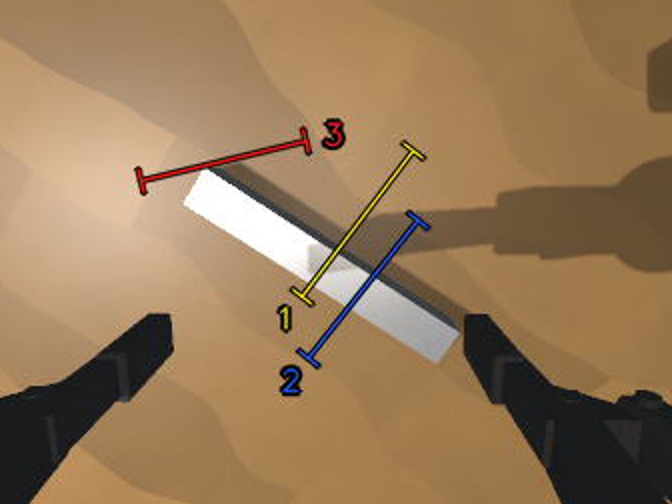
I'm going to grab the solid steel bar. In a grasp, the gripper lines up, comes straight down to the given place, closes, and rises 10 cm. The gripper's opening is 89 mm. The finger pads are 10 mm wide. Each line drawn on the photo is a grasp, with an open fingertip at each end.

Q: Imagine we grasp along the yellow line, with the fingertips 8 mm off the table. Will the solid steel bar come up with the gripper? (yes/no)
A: yes
